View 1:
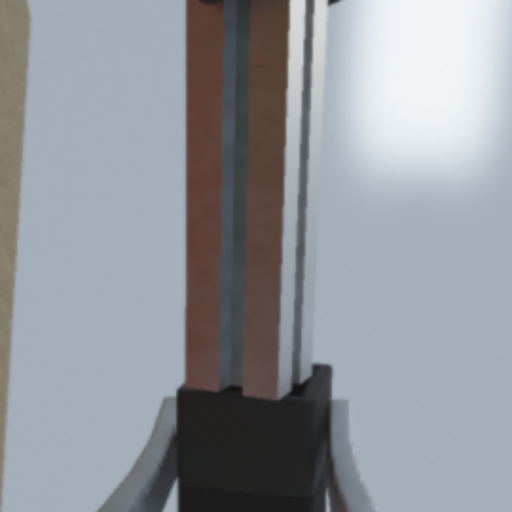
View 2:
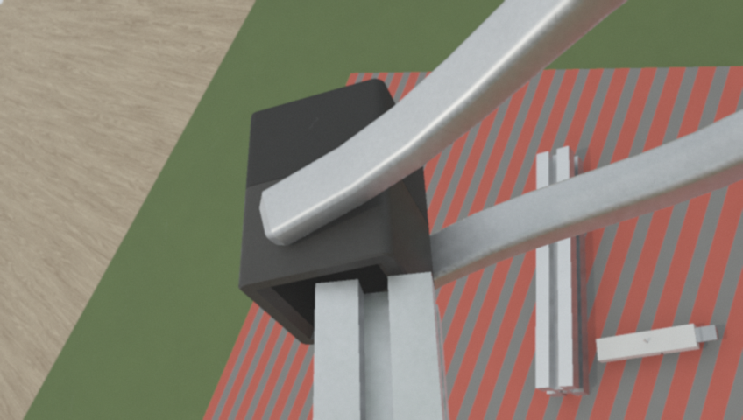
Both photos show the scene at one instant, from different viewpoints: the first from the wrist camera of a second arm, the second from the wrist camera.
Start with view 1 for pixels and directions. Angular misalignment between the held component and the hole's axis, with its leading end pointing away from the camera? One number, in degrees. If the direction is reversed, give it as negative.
-0.7
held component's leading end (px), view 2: (381, 303)
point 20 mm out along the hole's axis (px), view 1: (261, 285)
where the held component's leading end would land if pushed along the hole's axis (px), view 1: (250, 386)
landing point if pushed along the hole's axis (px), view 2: (381, 298)
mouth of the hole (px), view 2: (342, 305)
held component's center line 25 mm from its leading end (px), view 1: (253, 262)
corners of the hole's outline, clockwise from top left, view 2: (267, 292), (375, 269), (412, 317), (314, 335)
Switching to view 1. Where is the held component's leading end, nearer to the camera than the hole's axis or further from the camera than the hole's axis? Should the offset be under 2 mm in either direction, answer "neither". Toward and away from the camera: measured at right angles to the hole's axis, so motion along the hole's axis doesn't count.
nearer
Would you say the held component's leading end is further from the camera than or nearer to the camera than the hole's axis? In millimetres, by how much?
nearer, 7.3 mm
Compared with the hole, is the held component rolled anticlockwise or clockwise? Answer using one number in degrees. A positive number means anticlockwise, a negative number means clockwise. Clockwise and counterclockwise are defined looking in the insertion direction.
-10.8
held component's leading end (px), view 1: (250, 381)
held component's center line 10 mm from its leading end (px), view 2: (383, 355)
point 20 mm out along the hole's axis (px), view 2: (344, 410)
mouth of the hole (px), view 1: (259, 376)
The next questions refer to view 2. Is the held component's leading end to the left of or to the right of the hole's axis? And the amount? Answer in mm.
right, 7.2 mm
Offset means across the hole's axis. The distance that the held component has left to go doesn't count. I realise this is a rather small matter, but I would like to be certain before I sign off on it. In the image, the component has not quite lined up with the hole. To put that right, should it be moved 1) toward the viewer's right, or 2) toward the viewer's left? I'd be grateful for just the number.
2
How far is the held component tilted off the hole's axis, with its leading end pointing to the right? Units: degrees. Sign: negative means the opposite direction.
0.6
